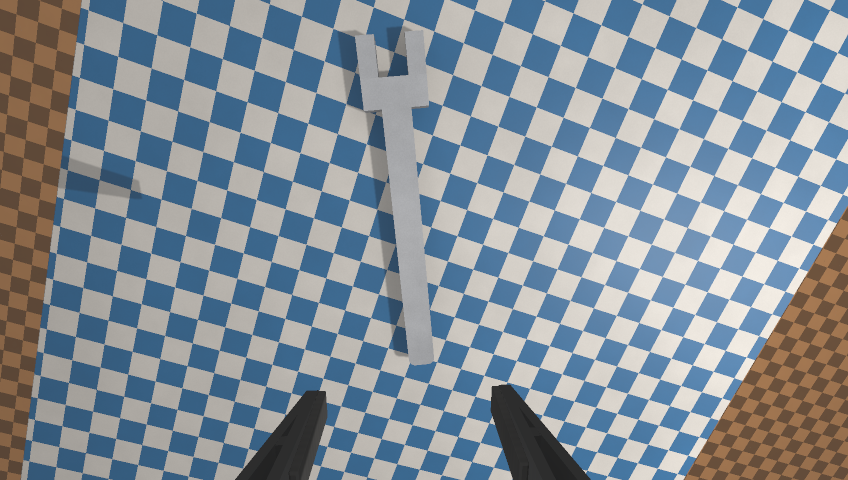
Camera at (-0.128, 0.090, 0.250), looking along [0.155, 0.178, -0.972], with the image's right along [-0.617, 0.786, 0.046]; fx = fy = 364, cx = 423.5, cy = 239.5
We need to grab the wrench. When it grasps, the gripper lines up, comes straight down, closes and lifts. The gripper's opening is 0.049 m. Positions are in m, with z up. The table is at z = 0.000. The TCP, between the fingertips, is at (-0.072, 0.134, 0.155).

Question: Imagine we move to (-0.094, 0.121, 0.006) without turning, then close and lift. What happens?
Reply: It's held firmly, and lifts cleanly.

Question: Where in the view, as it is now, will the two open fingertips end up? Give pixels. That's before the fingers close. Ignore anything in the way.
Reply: (376, 224) and (448, 223)

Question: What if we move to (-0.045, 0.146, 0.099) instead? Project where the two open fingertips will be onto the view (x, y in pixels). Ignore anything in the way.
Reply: (340, 376) and (446, 373)

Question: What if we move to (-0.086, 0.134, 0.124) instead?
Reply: (366, 321) and (496, 318)

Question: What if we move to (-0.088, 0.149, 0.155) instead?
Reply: (400, 390) and (562, 385)
